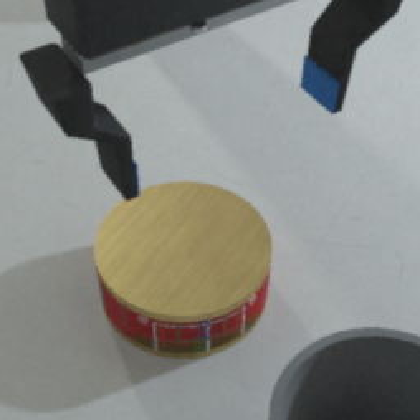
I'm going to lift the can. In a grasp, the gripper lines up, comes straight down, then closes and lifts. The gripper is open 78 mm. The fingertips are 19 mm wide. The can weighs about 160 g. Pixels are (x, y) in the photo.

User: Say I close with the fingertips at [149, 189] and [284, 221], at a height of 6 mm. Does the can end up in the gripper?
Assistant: No
